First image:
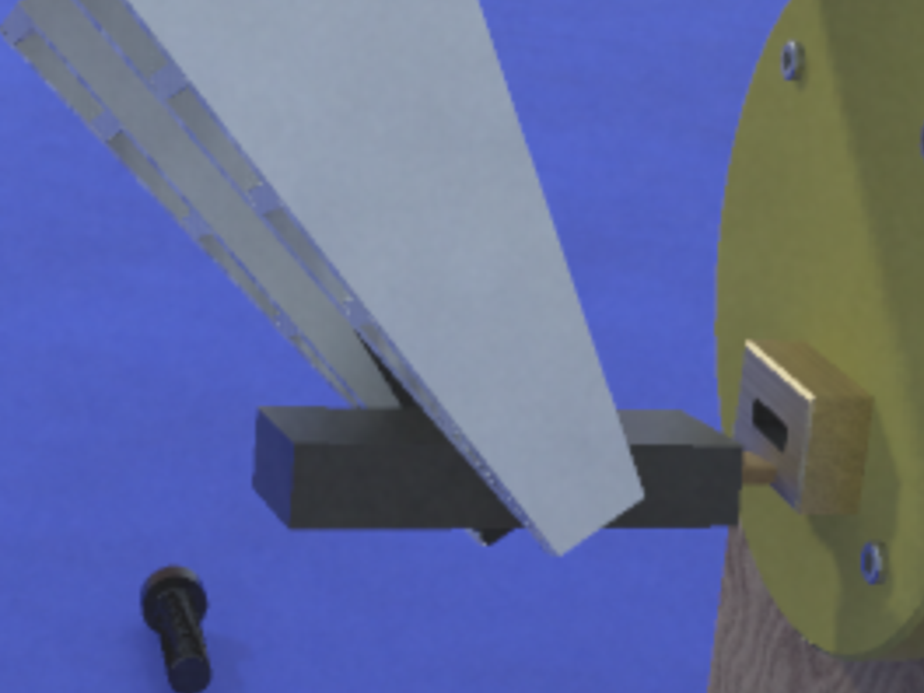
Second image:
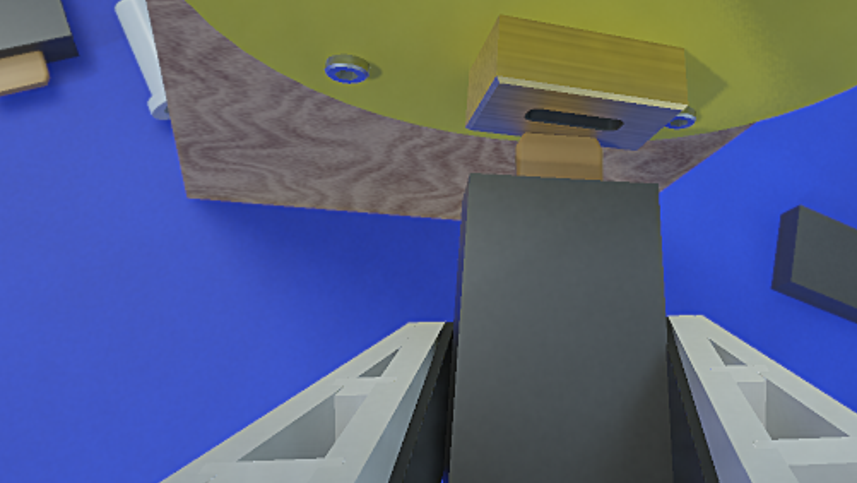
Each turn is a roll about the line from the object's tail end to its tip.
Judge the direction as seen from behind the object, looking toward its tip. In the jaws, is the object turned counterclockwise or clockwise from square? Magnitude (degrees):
11 degrees clockwise

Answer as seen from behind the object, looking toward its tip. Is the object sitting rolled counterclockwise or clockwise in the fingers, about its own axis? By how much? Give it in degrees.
11 degrees clockwise

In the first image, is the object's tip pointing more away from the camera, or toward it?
away
